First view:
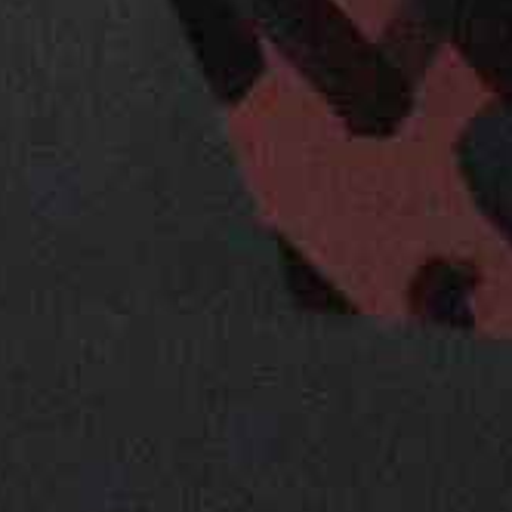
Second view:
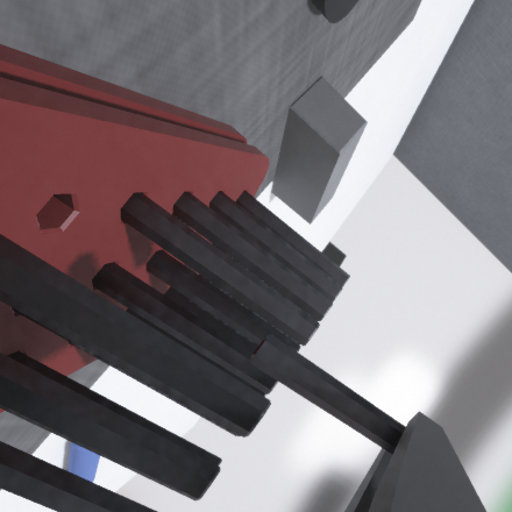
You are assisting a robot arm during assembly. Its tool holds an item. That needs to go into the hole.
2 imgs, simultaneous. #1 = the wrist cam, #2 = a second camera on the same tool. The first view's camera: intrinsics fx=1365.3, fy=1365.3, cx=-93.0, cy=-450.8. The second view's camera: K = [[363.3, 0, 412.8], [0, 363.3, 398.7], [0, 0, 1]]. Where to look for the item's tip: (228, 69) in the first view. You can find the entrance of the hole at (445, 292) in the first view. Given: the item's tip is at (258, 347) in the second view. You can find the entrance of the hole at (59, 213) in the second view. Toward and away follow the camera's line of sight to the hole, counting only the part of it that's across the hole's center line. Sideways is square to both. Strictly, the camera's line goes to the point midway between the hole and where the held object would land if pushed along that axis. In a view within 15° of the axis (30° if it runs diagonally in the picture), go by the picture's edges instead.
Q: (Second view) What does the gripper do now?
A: It's lined up and straight, so guide it straight in.
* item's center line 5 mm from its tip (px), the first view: (199, 39)
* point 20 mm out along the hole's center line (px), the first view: (352, 198)
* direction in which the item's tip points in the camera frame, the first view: [0.61, 0.68, 0.41]
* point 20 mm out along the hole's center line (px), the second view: (160, 280)
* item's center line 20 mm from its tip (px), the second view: (329, 394)
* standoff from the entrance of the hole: 44 mm
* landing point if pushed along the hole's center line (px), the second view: (59, 214)
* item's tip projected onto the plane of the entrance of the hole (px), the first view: (447, 291)
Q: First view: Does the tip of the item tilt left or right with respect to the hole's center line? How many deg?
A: 0°
